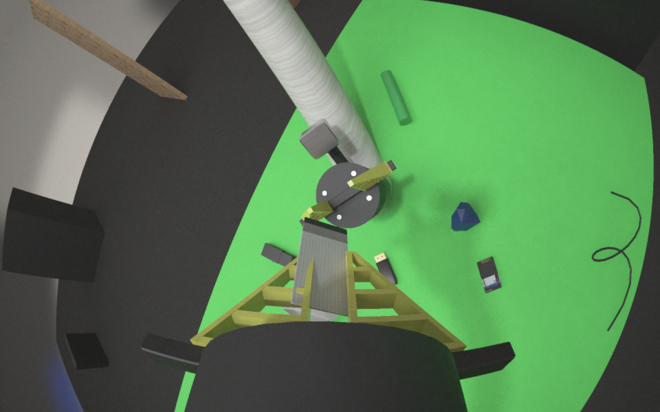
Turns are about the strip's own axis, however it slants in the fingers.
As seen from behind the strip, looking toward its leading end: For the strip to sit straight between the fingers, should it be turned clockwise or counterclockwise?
Counterclockwise
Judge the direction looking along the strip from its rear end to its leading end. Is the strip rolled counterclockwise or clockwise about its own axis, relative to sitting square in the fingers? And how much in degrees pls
Clockwise, 19 degrees
